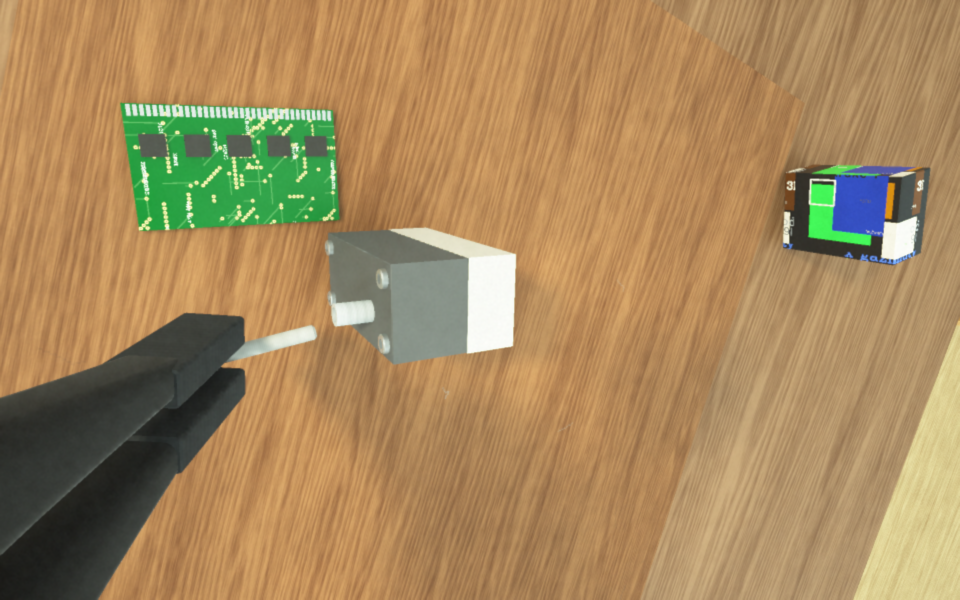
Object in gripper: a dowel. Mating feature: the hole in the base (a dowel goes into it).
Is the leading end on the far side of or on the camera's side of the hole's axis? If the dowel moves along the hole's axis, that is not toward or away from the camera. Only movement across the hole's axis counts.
camera's side
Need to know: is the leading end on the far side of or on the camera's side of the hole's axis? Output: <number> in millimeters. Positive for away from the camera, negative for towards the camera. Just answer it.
-6.5
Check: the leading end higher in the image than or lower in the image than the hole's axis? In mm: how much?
lower, 4.6 mm
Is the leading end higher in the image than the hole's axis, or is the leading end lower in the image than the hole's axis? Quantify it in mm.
lower, 4.6 mm
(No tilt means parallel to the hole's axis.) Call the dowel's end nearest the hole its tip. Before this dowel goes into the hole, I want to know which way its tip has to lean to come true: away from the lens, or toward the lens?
Away from the lens
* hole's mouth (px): (334, 315)
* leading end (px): (315, 331)
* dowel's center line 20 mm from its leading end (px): (248, 348)
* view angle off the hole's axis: 76.6°
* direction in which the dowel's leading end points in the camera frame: [0.90, -0.24, 0.37]
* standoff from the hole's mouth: 8.0 mm
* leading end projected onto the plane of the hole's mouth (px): (340, 328)
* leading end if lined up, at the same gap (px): (309, 317)
